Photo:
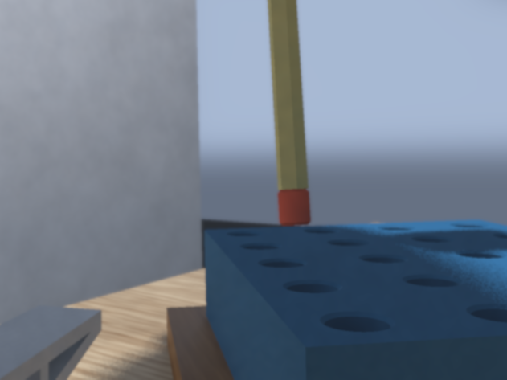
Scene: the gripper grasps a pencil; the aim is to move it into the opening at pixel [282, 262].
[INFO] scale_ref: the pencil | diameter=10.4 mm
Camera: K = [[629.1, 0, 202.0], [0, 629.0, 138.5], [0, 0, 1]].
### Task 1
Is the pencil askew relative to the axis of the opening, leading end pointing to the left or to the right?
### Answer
right

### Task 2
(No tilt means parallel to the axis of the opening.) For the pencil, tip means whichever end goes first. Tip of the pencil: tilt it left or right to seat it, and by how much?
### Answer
Left by 2°

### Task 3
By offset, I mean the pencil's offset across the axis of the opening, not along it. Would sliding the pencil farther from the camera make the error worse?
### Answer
No

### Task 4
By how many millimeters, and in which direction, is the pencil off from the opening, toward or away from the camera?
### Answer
17.5 mm toward the camera

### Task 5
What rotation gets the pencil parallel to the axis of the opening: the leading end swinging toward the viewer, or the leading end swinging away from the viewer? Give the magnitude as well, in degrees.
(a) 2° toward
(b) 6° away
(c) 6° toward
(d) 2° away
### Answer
b
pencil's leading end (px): (295, 225)
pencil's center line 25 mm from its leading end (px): (290, 149)
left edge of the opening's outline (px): (260, 262)
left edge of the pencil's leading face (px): (282, 225)
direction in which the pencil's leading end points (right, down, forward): [0.04, 0.99, -0.12]

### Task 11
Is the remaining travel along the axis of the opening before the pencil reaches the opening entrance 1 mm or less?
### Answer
no
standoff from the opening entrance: 15.7 mm
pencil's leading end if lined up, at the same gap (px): (281, 218)
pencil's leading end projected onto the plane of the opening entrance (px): (296, 273)
